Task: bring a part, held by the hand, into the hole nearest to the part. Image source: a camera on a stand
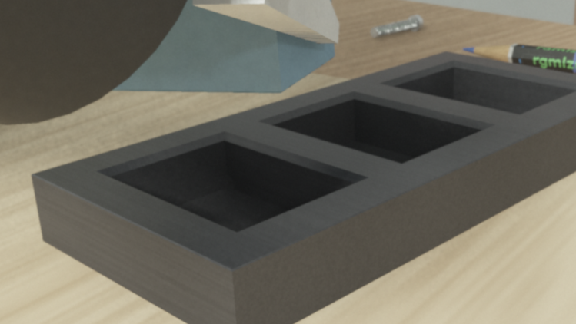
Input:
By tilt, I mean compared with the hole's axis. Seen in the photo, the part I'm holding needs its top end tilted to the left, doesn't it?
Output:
No

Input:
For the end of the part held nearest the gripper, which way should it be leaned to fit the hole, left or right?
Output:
right

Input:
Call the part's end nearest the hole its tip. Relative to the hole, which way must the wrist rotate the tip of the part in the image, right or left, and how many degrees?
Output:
Left, 2 degrees

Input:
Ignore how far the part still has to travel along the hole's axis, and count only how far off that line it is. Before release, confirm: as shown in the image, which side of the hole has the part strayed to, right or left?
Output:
Left

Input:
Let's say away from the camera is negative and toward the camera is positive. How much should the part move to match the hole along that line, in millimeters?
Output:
-3.7 mm

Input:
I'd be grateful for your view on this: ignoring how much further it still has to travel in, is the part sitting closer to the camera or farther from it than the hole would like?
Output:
closer

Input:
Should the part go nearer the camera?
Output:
No

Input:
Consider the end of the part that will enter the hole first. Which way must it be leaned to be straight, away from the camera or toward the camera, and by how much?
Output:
Away from the camera, 2°

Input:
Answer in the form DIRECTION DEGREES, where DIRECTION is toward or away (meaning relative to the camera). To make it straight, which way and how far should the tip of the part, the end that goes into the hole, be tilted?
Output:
away 2

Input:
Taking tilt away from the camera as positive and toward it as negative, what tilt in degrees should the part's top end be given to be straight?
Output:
-2°
